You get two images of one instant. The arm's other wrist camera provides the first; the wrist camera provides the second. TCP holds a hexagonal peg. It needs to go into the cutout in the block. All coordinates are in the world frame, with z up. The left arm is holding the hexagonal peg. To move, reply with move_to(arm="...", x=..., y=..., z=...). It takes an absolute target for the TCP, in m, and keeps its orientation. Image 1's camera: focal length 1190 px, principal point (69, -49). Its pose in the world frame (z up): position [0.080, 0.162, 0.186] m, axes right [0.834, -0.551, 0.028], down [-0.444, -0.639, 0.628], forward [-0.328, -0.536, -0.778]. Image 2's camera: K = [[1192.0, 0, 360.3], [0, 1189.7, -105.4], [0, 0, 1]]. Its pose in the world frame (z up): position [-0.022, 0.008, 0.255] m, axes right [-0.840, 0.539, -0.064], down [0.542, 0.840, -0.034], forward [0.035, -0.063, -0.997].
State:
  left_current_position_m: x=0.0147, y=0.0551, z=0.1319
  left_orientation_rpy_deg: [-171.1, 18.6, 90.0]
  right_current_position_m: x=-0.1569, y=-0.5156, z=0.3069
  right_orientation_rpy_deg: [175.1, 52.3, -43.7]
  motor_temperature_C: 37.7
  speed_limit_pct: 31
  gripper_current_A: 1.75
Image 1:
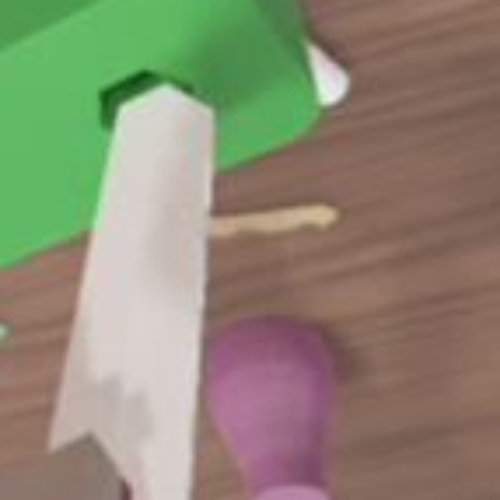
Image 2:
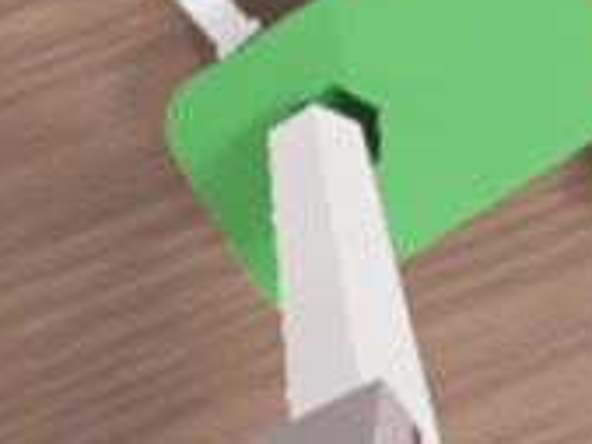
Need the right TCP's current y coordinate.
-0.5156
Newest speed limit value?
31%
